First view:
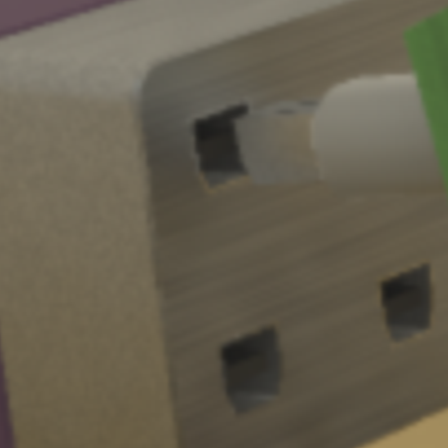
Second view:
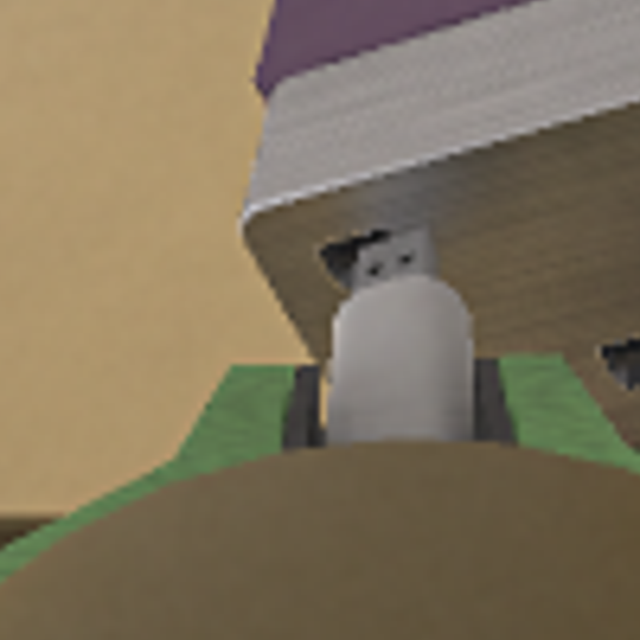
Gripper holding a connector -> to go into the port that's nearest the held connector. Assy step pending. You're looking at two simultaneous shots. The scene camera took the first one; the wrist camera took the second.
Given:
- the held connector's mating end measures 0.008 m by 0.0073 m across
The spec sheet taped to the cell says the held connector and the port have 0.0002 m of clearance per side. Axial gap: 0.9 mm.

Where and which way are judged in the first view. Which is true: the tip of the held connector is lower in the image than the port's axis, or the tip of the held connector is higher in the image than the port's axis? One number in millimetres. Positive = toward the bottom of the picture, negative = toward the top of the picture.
-0.7

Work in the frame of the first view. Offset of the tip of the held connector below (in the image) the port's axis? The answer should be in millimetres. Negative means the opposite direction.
-0.7

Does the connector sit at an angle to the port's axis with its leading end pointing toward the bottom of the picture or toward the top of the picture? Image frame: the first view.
Down

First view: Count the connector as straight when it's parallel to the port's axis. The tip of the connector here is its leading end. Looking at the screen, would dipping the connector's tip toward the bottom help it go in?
No

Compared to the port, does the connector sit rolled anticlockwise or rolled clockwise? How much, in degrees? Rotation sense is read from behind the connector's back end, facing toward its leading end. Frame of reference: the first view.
0°

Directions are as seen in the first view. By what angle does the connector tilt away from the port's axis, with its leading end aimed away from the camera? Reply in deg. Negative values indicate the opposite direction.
-4

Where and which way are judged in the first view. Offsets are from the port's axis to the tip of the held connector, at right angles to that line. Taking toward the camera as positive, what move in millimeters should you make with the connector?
4.7 mm

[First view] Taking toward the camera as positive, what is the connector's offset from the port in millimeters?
-4.7 mm

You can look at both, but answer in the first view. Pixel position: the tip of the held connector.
(261, 144)

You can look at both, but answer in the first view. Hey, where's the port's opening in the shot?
(224, 146)

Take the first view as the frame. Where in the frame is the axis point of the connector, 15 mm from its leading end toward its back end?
(376, 136)

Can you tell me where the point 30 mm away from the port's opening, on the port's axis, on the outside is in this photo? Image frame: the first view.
(444, 170)

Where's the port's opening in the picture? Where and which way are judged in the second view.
(362, 262)

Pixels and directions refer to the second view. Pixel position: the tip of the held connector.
(403, 263)

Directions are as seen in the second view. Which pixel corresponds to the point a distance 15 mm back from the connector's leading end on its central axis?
(401, 341)

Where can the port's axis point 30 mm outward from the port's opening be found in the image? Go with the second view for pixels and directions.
(336, 461)

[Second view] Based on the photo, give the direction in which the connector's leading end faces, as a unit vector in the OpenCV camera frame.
[0.02, -0.53, 0.85]

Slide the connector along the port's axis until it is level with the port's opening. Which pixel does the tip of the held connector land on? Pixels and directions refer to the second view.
(403, 258)

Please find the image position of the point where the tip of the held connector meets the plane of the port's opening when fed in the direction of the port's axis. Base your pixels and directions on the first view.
(255, 143)
